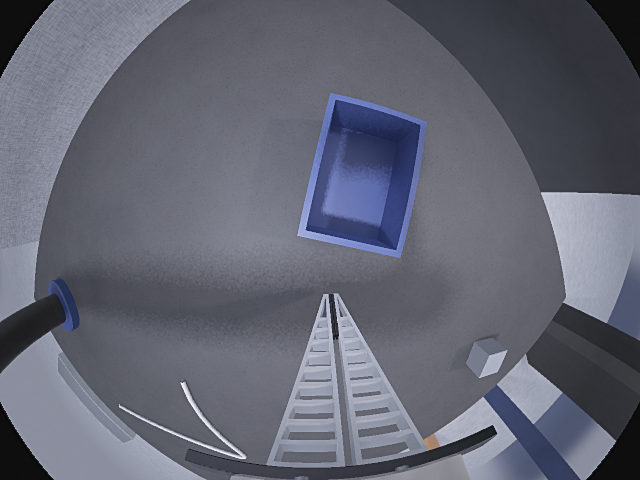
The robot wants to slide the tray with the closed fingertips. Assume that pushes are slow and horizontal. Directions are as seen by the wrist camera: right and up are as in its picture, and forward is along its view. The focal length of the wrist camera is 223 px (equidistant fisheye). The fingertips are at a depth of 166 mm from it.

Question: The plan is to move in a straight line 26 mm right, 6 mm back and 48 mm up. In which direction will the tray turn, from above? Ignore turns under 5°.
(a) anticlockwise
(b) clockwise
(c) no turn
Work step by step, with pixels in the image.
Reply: The push goes from (330, 296) to (367, 233).
In the image, it goes mostly up.
The center of mass is at (358, 178).
The push's line passes right of the center of mass.
Pushing up, right of the center of mass, turns it counterclockwise.
Answer: a

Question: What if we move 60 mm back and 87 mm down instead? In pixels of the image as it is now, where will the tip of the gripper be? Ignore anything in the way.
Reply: (332, 438)

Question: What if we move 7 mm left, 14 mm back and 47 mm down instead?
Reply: (322, 359)

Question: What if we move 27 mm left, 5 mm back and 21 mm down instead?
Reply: (295, 323)

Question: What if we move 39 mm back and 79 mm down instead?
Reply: (331, 409)

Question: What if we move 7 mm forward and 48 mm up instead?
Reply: (330, 234)
